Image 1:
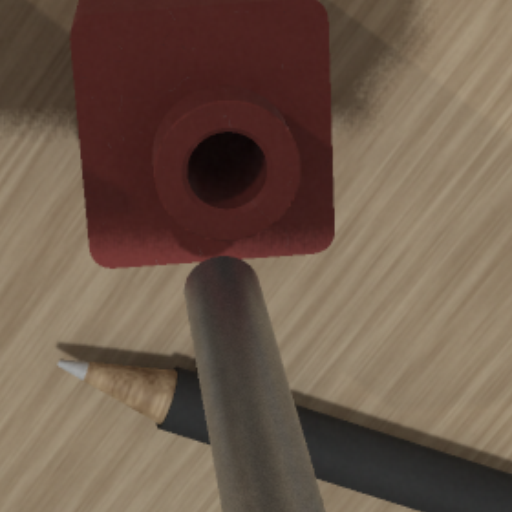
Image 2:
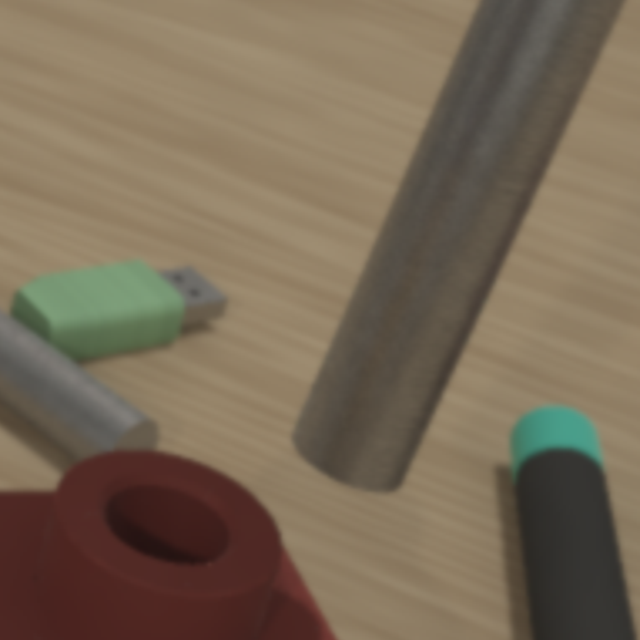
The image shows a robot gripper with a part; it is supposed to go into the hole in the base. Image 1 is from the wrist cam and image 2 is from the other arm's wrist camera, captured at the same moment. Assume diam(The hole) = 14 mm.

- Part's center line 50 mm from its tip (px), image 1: (265, 480)
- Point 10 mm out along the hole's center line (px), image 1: (232, 189)
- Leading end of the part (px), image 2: (347, 457)
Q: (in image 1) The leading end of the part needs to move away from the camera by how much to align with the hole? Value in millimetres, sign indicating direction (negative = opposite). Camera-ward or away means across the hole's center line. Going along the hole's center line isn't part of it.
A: -16.8
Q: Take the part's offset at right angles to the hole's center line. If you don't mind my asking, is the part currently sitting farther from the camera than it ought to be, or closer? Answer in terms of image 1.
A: farther
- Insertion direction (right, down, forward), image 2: [-0.16, 0.88, 0.44]
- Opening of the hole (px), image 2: (169, 517)
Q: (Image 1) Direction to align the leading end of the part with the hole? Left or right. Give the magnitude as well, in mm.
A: Right, 5.4 mm
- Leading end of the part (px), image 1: (221, 289)
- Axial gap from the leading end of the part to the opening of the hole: 10.2 mm
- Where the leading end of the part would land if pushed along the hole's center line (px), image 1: (217, 267)
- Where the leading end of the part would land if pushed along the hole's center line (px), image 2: (323, 532)
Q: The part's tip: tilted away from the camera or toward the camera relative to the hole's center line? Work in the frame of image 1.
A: Toward
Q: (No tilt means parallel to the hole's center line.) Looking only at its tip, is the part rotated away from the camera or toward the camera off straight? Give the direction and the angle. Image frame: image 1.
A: Toward the camera, 9°
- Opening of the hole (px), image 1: (227, 172)
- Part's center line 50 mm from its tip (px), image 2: (533, 41)
